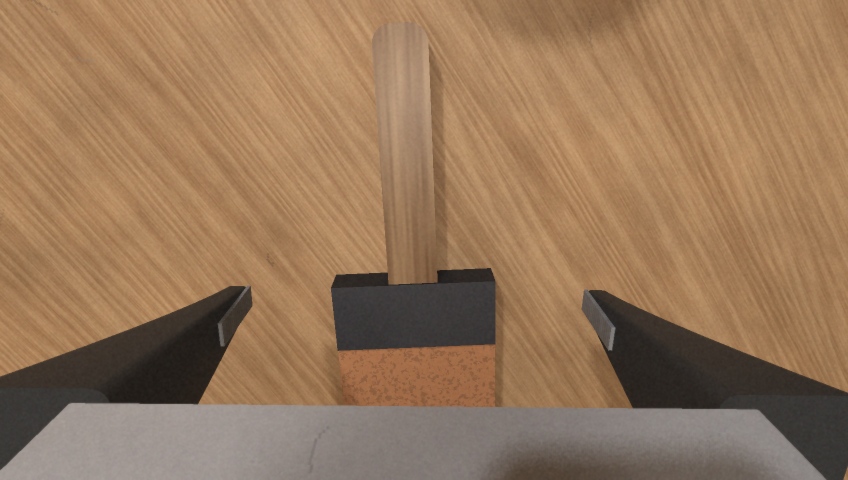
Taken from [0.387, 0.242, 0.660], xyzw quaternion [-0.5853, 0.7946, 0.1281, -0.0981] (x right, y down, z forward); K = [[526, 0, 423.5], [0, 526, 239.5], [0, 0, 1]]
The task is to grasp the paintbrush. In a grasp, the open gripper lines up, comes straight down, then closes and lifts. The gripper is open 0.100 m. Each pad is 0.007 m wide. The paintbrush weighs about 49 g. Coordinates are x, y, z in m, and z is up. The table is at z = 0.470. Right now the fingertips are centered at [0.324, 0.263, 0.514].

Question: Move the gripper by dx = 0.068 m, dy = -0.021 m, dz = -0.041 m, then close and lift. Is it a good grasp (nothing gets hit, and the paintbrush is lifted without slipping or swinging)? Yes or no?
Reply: Yes

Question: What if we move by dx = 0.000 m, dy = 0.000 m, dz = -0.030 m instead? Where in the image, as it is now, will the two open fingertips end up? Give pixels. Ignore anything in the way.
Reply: [277, 260] and [557, 263]

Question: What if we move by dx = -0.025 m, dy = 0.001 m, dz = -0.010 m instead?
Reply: [289, 349] and [587, 352]

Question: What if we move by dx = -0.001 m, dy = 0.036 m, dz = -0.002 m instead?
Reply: [149, 328] and [469, 331]

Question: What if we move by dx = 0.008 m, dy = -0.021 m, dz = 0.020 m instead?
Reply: [292, 277] and [678, 282]

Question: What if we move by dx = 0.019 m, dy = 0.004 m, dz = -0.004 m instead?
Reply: [219, 238] and [552, 242]

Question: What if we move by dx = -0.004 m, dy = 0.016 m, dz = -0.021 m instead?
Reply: [232, 292] and [521, 295]

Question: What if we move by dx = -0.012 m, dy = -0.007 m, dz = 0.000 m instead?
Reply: [288, 323] and [612, 326]
